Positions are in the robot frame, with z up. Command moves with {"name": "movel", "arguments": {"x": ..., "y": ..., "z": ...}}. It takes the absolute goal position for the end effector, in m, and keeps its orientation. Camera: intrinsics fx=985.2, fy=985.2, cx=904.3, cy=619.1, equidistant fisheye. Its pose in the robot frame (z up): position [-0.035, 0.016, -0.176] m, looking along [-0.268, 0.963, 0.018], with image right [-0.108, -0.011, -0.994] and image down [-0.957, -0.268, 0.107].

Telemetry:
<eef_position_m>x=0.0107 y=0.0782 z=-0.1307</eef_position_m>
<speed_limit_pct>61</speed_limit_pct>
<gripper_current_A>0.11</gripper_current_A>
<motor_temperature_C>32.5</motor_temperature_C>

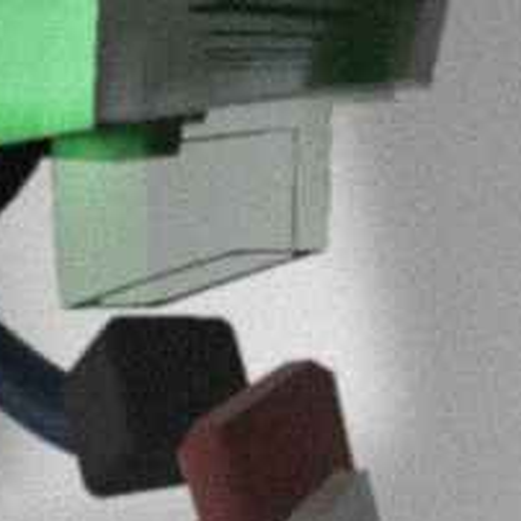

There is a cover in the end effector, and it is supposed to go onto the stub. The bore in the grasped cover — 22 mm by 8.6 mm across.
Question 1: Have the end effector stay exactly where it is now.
{"name": "movel", "arguments": {"x": 0.0107, "y": 0.0782, "z": -0.1307}}

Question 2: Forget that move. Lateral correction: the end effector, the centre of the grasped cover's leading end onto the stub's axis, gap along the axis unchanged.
{"name": "movel", "arguments": {"x": 0.0123, "y": 0.0831, "z": -0.1303}}
